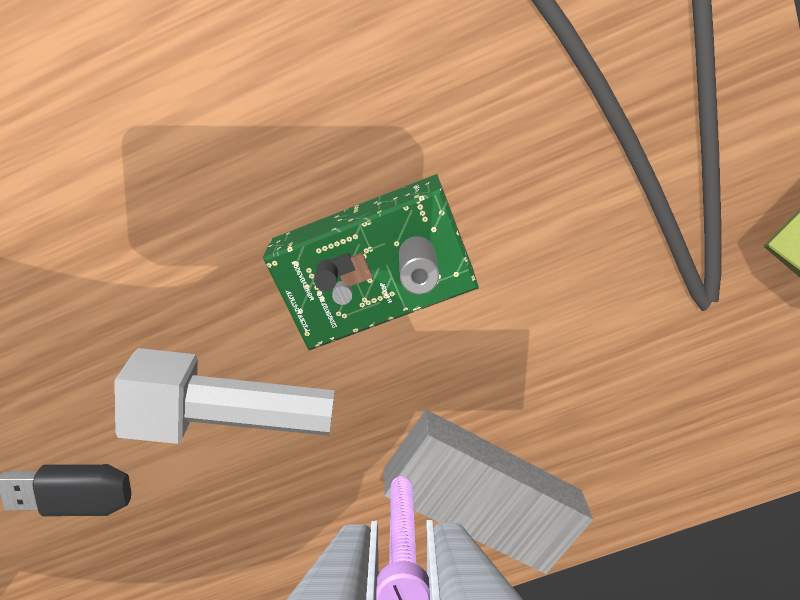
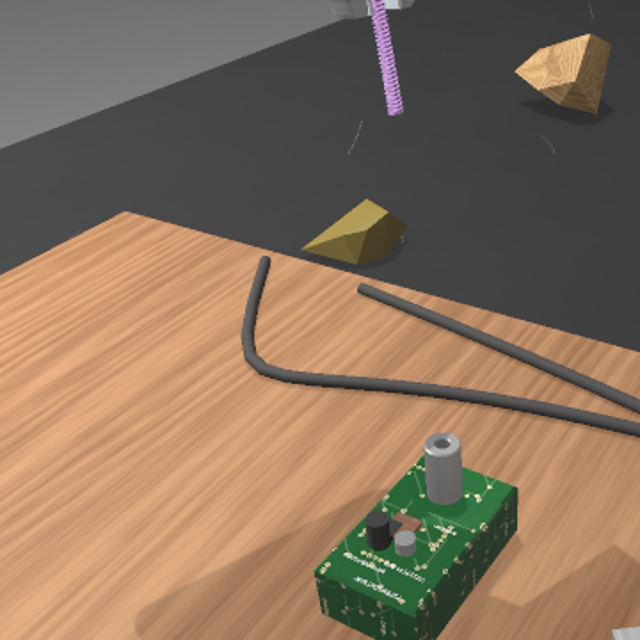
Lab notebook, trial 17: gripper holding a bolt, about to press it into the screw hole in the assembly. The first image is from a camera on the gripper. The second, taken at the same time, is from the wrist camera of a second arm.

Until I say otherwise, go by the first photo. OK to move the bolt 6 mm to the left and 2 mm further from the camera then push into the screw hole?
No. That move goes the wrong way. Tilt the bolt's tail end 10° further from the camera, pivoting on its tip. Shift the bolt 6 mm to the right and 2 mm further from the camera. Then slide it straight in.
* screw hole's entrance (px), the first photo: [419, 276]
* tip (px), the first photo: [401, 485]
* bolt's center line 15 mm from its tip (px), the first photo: [402, 546]
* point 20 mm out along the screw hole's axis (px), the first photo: [423, 310]
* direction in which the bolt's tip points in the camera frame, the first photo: [0.00, -0.22, 0.98]
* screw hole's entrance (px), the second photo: [442, 443]
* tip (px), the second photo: [396, 113]
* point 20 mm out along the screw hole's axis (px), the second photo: [439, 378]
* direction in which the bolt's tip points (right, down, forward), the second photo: [0.13, 0.85, 0.52]
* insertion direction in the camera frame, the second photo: [0.01, 0.78, 0.63]
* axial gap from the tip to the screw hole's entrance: 83 mm
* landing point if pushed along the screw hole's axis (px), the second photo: [418, 449]
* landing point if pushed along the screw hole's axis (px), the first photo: [394, 269]

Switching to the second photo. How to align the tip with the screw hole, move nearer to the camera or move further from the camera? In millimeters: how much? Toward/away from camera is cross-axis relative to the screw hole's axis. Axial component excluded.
further, 2 mm

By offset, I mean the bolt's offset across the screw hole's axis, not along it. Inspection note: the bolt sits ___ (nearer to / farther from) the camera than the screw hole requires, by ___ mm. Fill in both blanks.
Nearer to, 2 mm
